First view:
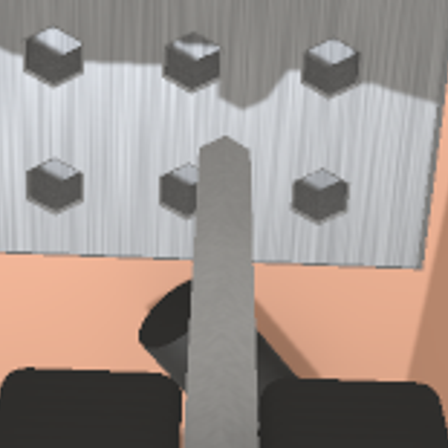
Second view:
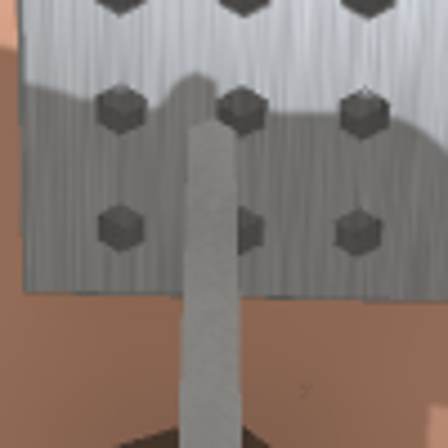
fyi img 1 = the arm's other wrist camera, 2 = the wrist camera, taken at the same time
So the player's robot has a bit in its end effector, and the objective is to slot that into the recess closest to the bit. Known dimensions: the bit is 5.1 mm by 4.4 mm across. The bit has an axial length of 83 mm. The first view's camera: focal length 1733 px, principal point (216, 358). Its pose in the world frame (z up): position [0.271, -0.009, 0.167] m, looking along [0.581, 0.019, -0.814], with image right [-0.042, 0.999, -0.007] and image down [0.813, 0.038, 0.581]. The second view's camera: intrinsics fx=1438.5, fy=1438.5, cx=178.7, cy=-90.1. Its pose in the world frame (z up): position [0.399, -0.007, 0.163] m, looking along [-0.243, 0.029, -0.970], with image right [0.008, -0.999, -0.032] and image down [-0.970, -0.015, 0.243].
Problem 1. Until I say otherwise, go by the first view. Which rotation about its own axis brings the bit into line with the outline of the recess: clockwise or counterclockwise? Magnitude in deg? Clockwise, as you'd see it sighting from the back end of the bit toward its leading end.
0 degrees
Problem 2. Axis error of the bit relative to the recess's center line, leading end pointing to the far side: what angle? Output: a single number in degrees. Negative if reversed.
9
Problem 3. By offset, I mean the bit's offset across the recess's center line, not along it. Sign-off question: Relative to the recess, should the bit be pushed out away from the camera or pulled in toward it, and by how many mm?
In toward the camera, 2.8 mm
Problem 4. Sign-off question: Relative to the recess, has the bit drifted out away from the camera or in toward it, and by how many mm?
Out away from the camera, 2.8 mm
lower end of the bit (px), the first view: (224, 161)
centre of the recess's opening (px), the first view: (192, 62)
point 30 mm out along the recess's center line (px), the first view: (185, 233)
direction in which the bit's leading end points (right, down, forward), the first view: [0.01, -0.44, 0.90]
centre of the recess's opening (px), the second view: (241, 113)
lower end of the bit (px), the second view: (211, 138)
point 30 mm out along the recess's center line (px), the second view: (245, 247)
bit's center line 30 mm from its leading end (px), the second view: (210, 351)
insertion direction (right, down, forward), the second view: [0.03, -0.24, 0.97]
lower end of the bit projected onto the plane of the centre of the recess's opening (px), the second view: (213, 88)
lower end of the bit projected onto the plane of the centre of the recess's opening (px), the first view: (224, 91)
